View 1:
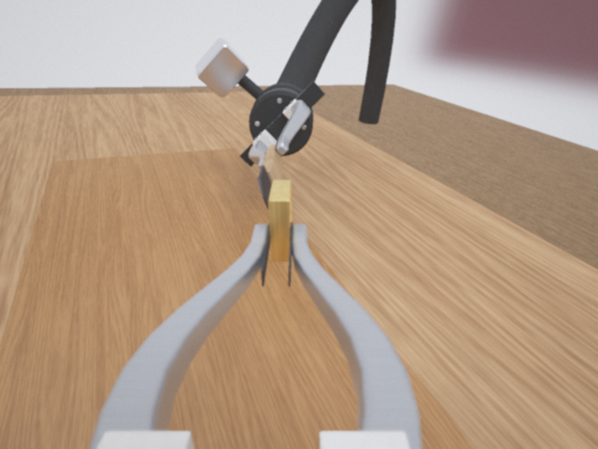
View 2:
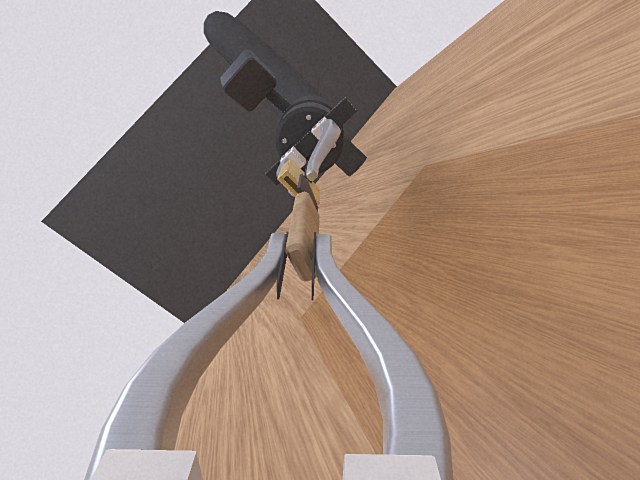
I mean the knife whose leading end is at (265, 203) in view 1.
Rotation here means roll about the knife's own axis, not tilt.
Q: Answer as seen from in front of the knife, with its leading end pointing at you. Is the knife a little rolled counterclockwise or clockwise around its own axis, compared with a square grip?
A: Clockwise
